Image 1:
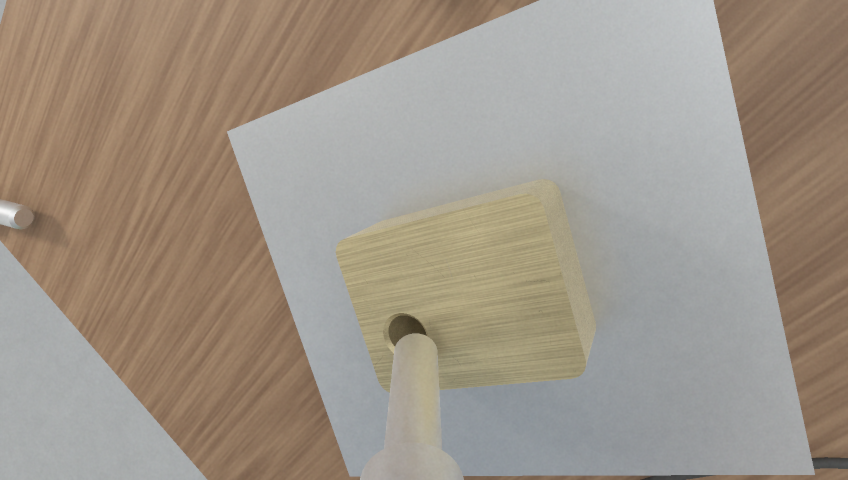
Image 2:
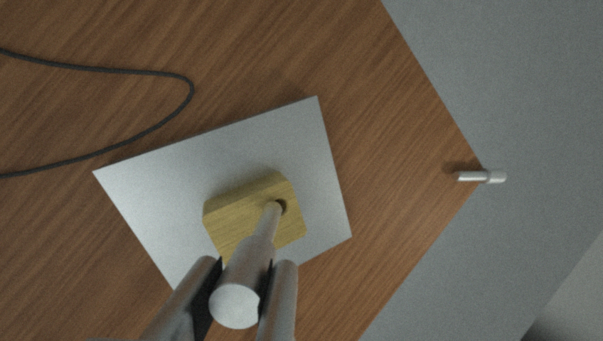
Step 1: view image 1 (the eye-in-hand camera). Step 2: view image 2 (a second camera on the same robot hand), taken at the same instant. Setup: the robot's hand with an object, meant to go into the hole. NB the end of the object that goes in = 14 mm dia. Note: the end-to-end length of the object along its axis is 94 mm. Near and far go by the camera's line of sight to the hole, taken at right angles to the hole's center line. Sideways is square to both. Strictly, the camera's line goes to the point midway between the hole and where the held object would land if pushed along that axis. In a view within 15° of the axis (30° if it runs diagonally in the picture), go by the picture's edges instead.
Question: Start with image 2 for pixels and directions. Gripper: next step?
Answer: Tilt the object's back end 20° to the right and 13° further from the camera, pivoting on its tip. Move the object 3.9 mm to the right and 4.2 mm further from the camera. Then push it straight in.
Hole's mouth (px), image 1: (405, 336)
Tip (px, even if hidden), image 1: (415, 350)
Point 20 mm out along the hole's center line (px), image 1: (377, 364)
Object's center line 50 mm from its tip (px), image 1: (412, 457)
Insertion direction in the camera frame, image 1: [0.40, -0.26, 0.88]
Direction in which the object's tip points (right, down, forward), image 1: [0.00, -0.31, 0.95]
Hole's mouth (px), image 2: (278, 207)
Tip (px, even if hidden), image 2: (273, 208)
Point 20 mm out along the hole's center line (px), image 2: (285, 219)
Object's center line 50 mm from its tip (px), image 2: (259, 244)
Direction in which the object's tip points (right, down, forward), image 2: [0.03, -0.24, 0.97]
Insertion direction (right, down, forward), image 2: [-0.37, -0.26, 0.89]
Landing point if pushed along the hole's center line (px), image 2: (272, 206)
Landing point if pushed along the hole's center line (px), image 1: (420, 345)
